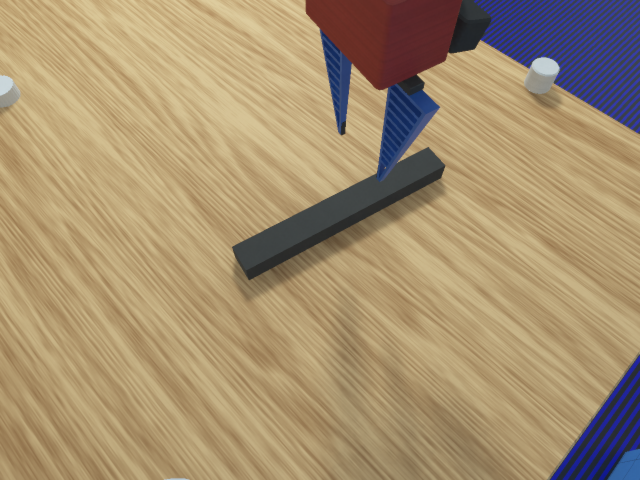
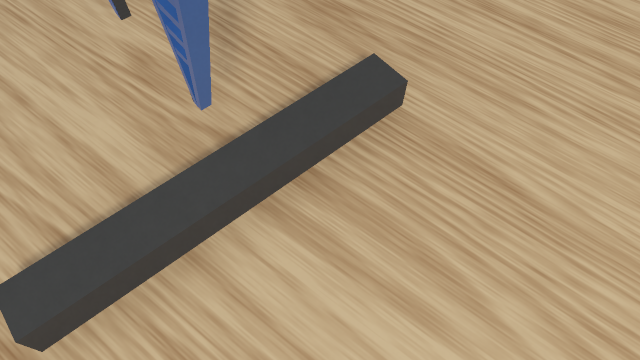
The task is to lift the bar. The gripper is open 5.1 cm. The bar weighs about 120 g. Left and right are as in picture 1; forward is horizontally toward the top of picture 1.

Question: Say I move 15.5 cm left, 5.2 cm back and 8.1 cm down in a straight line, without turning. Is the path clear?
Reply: Yes
